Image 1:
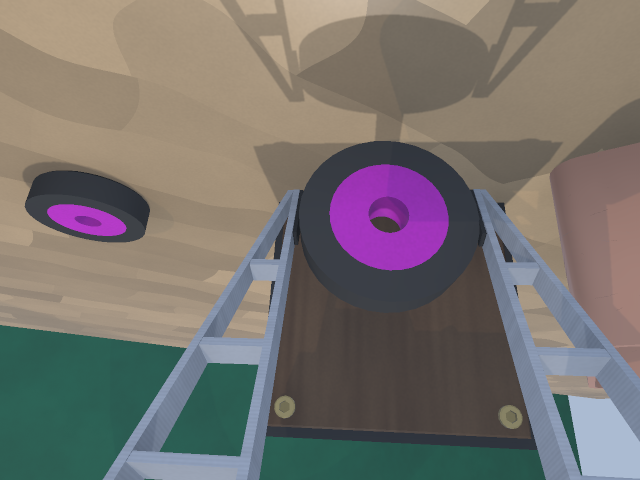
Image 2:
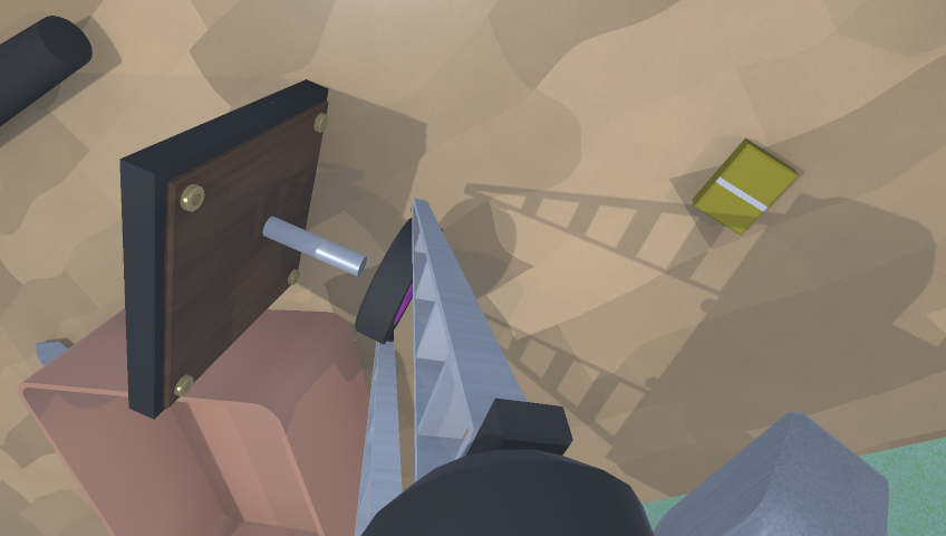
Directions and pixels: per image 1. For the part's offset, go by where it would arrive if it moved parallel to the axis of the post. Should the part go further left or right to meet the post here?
right
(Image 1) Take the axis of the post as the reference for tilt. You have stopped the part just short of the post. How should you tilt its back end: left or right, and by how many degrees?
Left, 5°
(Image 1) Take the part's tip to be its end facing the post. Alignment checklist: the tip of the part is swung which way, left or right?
left
